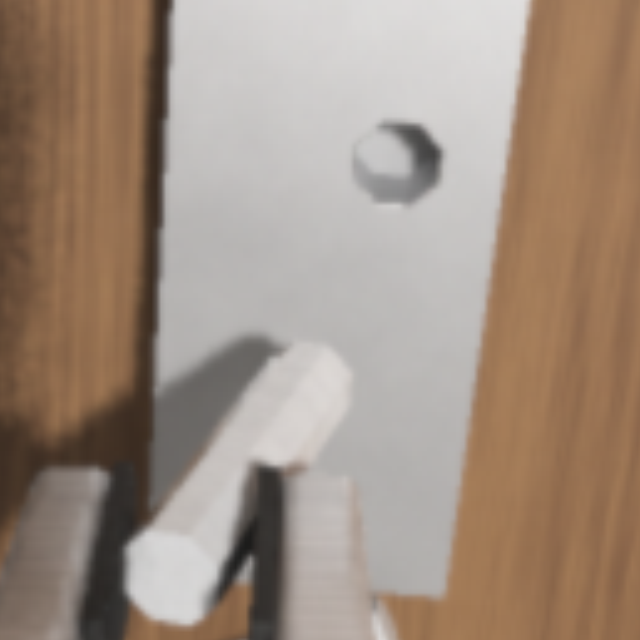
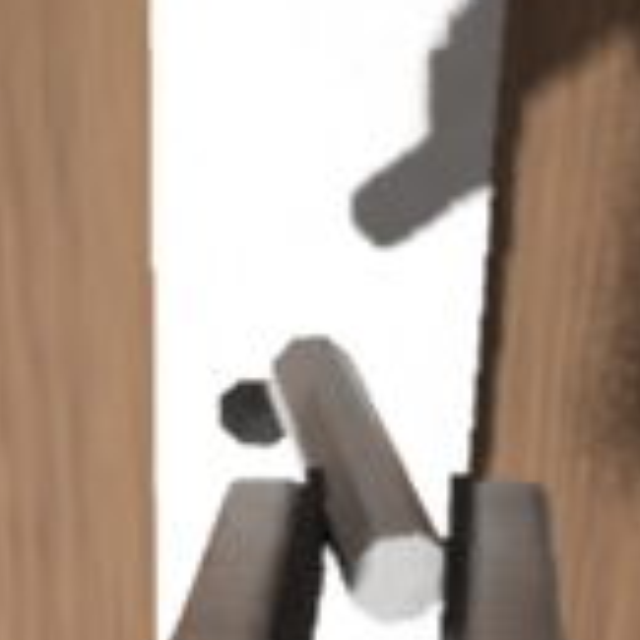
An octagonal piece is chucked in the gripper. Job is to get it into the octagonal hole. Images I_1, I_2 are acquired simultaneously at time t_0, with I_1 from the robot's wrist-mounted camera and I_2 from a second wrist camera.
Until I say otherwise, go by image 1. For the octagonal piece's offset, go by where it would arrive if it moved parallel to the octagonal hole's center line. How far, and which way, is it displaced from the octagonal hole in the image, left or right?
8 mm left
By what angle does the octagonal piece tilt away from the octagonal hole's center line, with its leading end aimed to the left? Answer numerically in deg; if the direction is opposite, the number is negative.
-17
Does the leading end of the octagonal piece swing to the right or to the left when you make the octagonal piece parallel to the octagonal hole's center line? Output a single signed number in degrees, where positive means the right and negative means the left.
-17
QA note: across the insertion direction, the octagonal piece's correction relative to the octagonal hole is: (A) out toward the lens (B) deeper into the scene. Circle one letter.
A
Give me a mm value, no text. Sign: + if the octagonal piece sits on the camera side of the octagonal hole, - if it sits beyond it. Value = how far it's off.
-12
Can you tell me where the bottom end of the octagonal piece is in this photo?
(309, 382)
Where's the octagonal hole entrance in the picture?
(397, 165)
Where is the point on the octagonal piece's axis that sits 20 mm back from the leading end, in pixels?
(228, 496)
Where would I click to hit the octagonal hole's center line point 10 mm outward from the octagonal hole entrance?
(402, 207)
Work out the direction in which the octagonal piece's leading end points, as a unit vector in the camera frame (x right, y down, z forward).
[0.32, -0.43, 0.84]
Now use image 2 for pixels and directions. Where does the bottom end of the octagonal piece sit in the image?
(310, 371)
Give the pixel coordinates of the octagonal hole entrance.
(256, 413)
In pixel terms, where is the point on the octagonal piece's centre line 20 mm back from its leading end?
(362, 493)
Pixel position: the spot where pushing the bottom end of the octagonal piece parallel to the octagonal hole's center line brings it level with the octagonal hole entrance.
(329, 290)
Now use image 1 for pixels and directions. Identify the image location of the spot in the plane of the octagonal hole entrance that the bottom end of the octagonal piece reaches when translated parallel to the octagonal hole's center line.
(310, 298)
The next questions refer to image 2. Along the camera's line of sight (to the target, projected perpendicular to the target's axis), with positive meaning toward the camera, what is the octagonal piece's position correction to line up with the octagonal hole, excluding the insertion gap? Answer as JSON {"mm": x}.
{"mm": -14}
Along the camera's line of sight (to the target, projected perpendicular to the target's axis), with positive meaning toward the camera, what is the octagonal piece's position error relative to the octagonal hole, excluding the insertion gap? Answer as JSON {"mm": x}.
{"mm": 14}
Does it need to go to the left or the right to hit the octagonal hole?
left
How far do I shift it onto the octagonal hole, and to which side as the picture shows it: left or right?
4 mm to the left
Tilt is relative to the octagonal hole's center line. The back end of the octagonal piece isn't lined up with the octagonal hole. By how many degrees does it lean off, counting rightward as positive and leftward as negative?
+16°
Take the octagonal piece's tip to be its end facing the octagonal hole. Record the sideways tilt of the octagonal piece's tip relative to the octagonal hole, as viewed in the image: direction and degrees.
Left, 16°
